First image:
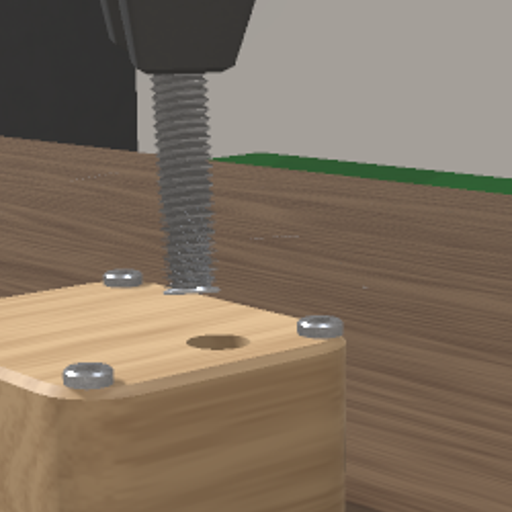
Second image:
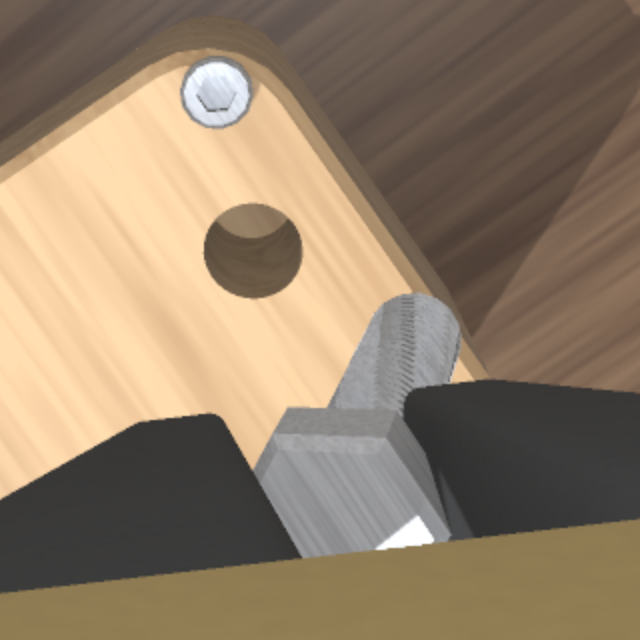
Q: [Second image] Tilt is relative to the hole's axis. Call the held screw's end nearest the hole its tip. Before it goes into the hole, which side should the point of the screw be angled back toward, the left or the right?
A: It should be angled back toward the left.
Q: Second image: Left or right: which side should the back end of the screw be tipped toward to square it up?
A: Right
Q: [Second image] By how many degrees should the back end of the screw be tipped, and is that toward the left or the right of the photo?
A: 13°, toward the right.
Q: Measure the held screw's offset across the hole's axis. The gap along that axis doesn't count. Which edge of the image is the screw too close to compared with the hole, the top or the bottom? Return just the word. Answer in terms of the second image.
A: bottom
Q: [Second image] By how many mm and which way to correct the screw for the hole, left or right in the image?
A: 14 mm left
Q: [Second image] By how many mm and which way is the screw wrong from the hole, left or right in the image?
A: 14 mm right
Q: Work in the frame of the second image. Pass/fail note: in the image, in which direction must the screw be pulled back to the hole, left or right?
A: Left
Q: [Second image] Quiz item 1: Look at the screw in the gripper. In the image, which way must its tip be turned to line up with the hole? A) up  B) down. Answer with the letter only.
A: B
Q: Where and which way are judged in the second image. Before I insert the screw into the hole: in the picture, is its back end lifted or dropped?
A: Dropped
